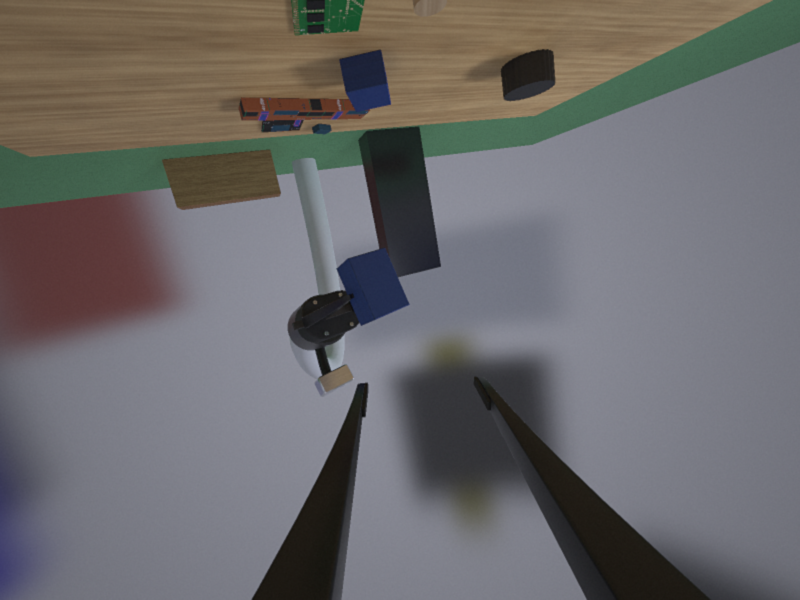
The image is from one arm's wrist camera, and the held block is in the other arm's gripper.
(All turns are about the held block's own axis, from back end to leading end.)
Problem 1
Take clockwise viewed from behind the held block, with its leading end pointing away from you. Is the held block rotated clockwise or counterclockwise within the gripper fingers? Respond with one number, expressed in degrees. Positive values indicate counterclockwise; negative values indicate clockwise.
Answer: -3

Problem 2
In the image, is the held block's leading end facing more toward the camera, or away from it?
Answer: toward

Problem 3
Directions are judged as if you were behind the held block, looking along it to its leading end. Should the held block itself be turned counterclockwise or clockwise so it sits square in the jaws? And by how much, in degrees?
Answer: counterclockwise, 3°

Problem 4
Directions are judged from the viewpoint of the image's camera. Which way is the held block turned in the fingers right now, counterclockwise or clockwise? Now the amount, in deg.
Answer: counterclockwise, 3°

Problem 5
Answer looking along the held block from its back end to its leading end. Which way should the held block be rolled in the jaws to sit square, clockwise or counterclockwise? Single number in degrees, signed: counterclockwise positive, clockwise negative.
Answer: 3
